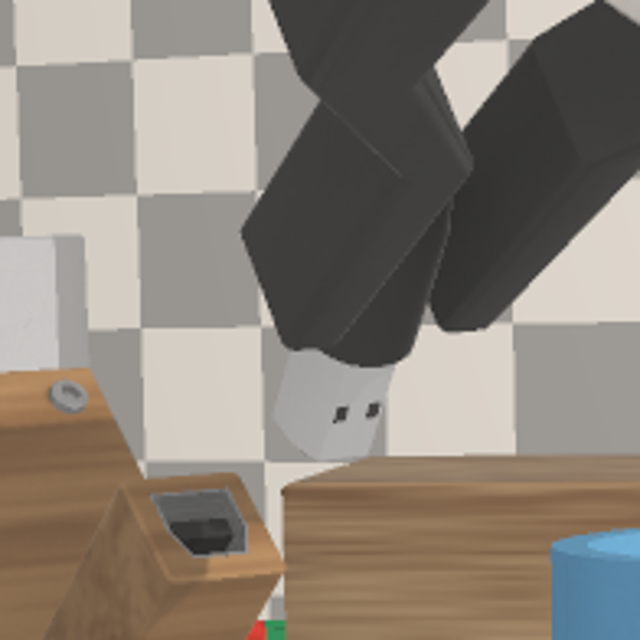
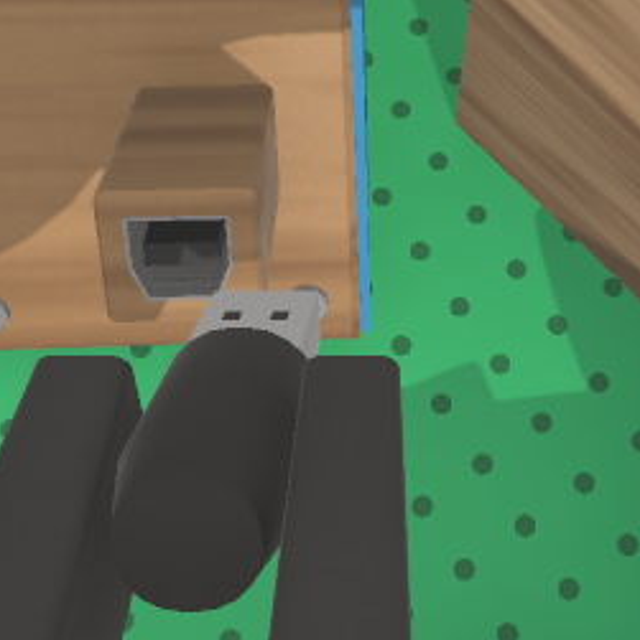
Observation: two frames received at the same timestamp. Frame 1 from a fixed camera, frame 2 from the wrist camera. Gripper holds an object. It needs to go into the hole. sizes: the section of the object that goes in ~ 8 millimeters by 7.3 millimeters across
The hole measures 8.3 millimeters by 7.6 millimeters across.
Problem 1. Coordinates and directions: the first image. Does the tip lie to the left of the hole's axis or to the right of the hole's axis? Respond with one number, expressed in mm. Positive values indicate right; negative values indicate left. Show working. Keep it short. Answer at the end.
Tip at [324, 437], hole at [204, 523]
Gap along the axis ≈ 12.0 mm
Pushed straight in, it lands at [278, 519]
Its miss has a component of 62.8 px right
Scale that way ≈ 10.27 px/mm
Offset = 62.8 / 10.27 = 6.1 mm
=> +6.1

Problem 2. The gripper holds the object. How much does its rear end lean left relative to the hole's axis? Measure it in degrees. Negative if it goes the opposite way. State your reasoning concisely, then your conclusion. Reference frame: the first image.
Tip at [324, 437]
10 mm back along its center line: [349, 352]
If it were straight, that would be at [365, 365]
The difference has a component of 19.7 px left
At about 10.69 px/mm, that's 19.7 / 10.69 = 1.8 mm
Its rear end leans asin(1.8 / 10) = 10° that way, so its tip points right
=> +10

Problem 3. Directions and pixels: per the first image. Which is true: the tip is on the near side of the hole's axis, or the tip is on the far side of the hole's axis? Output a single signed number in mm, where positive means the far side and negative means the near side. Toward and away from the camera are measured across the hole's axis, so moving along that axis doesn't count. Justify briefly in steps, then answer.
The first image: tip at [324, 437], hole at [204, 523]
The second image: tip at [269, 333], hole at [180, 258]
Let g be the gap along the axis, d the offset away from the first image's camera, and s the offset to the right in the first image
s ≈ 6.1 mm
In the first image it looks 12.7 mm out along the axis: 0.74 g + 0.67 d - 0.01 s = 12.7
In the second image it looks 4.2 mm out along the axis: 0.5 g - 0.76 d + 0.41 s = 4.2
Solving: g = 12.1 mm, d = 5.7 mm
=> +5.7

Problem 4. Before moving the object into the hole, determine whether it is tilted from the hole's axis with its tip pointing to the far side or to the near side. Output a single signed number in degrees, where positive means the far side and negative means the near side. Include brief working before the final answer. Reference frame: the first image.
If it were straight, the object would be seen about 50° from end-on
It's seen about 56° from end-on
Its rear end leans 56 - 50 = 6° to the far side, so its tip points to the near side
=> -6

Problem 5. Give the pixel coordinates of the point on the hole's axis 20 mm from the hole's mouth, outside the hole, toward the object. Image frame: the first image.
[280, 382]

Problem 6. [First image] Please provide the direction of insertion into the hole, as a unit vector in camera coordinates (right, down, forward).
[-0.38, 0.65, 0.66]

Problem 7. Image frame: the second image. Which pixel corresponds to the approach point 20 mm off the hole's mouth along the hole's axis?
[145, 393]

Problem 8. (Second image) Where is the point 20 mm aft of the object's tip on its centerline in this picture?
[223, 449]

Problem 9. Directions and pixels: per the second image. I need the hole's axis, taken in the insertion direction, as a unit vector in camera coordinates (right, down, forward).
[-0.08, -0.43, 0.90]

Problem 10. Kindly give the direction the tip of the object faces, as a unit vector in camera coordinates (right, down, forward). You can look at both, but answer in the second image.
[-0.01, -0.26, 0.97]

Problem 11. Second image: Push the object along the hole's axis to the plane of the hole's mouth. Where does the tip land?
[278, 258]

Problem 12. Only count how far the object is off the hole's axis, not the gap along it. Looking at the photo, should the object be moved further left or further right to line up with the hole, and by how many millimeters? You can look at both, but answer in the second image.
Further left, 8.2 mm
